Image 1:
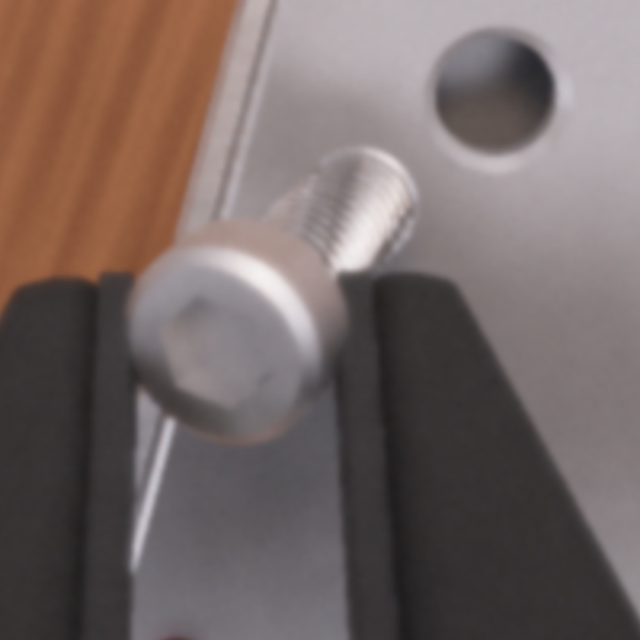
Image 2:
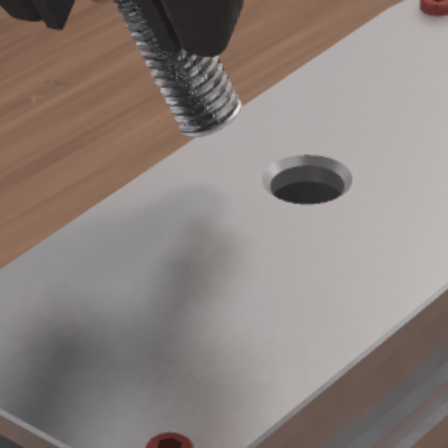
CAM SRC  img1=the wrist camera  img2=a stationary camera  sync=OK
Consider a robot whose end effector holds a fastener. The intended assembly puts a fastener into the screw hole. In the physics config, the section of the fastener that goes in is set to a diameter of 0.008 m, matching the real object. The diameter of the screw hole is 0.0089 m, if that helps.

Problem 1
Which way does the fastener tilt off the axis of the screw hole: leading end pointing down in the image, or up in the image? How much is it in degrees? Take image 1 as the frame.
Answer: Up, 5.9 degrees
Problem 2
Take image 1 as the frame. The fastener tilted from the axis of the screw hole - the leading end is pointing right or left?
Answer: Right
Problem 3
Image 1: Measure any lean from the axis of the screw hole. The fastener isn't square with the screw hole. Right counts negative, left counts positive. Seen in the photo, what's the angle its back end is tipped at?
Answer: 23.2°
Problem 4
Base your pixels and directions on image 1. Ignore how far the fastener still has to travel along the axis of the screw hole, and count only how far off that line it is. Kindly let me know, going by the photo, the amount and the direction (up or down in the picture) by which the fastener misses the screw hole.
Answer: Down, 5 mm
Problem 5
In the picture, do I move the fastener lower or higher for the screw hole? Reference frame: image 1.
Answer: Move it higher in the picture.
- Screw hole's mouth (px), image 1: (497, 99)
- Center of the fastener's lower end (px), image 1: (365, 199)
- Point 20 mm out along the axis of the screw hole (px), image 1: (537, 169)
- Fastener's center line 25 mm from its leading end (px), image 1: (221, 345)
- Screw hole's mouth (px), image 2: (307, 179)
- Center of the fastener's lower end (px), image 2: (212, 119)
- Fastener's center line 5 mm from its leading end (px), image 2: (194, 84)
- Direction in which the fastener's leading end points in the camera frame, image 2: [0.44, 0.74, 0.51]
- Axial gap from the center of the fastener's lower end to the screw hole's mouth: 9 mm
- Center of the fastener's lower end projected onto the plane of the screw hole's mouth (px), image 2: (213, 182)
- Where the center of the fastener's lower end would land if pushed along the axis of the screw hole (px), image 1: (358, 167)
